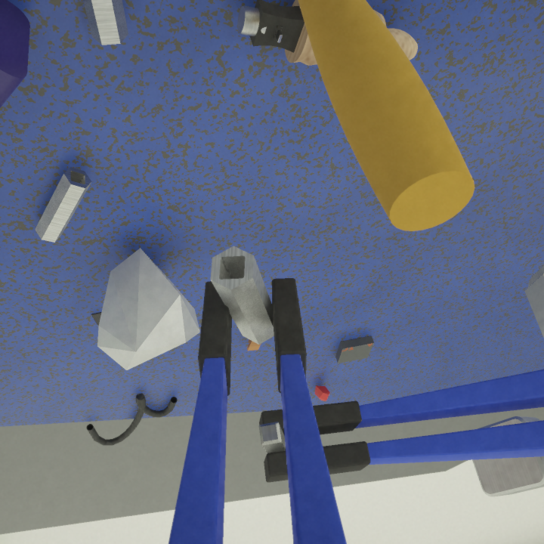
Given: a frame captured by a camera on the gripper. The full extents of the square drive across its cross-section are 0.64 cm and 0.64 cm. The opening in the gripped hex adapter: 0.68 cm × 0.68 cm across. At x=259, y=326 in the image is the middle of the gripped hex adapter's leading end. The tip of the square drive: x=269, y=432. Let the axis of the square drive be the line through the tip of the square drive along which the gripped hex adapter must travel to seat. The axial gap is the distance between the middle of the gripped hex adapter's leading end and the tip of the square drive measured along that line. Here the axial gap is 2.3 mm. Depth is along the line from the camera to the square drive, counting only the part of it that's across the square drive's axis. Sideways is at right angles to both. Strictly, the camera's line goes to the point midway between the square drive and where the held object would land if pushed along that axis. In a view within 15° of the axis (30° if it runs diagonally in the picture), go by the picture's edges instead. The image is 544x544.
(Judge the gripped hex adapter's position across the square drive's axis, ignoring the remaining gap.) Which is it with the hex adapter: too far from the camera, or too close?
Too far from the camera, 33.3 mm.
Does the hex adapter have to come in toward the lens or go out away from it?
in
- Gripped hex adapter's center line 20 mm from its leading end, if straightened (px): x=251, y=301
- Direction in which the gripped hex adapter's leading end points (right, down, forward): [0.15, 0.45, 0.88]
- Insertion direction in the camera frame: [0.10, 0.46, 0.88]
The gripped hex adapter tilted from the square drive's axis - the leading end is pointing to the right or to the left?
Right
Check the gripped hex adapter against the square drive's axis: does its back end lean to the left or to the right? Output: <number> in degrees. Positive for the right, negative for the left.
-3
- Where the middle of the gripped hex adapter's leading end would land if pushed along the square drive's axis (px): x=260, y=328
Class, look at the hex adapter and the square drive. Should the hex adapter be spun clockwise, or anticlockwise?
anticlockwise
